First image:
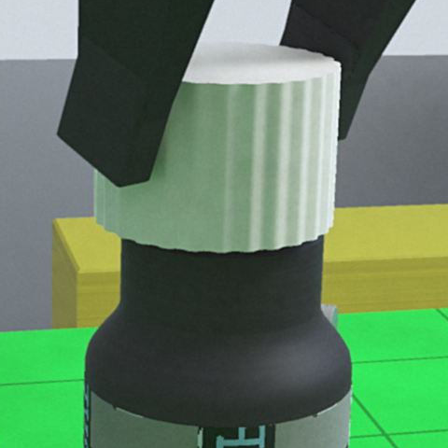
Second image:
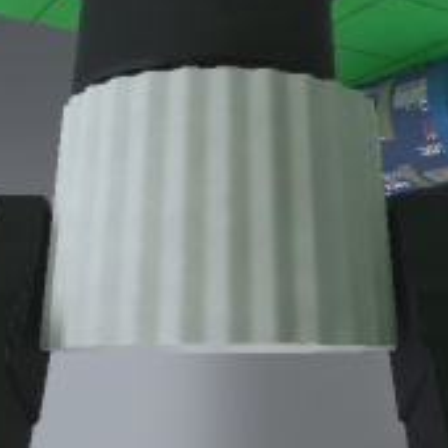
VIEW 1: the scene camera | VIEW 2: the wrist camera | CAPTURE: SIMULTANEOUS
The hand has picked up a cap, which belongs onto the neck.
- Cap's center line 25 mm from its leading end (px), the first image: [217, 86]
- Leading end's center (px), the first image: [213, 216]
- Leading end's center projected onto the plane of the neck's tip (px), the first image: [213, 225]
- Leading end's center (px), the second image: [220, 119]
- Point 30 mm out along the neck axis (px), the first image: [228, 68]
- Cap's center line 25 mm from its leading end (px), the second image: [219, 308]
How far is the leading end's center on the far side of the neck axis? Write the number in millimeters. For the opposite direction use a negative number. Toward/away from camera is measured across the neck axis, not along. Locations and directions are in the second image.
0.3
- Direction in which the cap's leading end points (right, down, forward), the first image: [-0.03, 0.97, 0.24]
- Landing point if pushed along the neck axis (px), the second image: [220, 107]
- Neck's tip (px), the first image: [223, 224]
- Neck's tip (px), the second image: [205, 107]
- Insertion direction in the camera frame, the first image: [-0.03, 0.97, 0.24]
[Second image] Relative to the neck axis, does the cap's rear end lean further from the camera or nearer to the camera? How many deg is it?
0 degrees
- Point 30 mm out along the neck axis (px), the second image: [201, 335]
